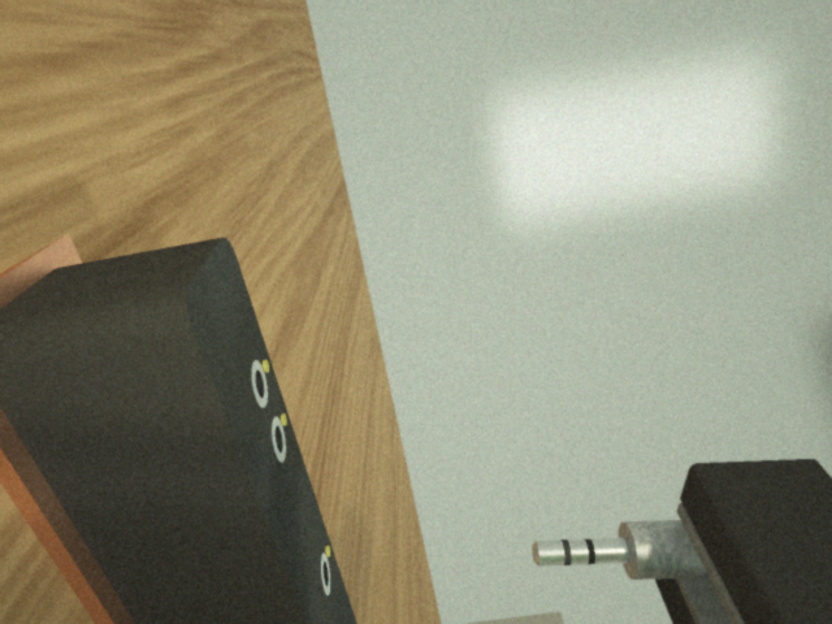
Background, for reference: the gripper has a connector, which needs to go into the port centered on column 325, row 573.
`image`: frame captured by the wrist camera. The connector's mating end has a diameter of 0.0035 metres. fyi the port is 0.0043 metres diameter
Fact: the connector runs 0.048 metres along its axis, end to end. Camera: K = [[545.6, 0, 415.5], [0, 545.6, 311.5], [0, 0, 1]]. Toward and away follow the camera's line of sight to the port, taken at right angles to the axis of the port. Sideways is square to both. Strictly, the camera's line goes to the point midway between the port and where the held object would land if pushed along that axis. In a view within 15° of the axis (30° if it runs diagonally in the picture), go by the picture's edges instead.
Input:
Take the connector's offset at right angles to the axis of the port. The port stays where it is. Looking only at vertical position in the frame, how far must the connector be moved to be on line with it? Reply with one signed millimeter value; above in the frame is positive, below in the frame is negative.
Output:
+3.0 mm
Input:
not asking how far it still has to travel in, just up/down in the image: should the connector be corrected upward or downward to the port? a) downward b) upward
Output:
b
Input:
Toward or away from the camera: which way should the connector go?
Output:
Away from the camera
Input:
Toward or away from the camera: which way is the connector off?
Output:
Toward the camera
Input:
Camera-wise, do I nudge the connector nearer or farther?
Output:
farther
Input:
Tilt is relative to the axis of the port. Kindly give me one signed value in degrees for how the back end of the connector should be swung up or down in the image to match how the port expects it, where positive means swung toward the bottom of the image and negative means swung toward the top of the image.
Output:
-8°
